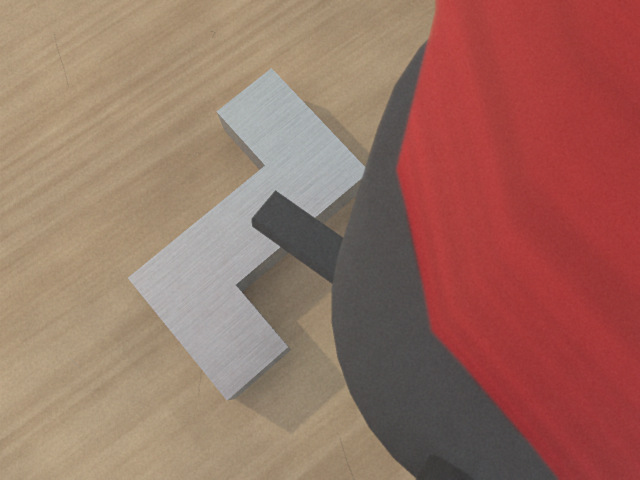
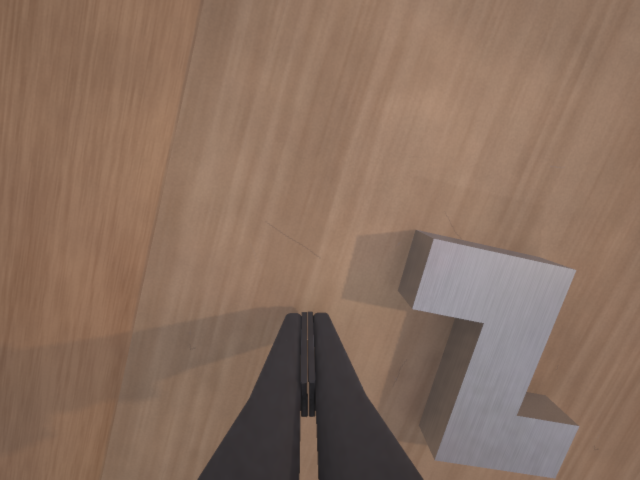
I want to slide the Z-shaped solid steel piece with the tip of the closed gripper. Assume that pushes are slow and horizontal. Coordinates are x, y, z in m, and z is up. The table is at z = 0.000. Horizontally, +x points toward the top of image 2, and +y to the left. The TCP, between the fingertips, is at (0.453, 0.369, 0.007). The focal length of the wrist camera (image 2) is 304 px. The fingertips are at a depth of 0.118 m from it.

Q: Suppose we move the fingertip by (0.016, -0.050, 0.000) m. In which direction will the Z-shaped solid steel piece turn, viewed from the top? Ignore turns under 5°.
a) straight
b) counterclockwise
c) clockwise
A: c
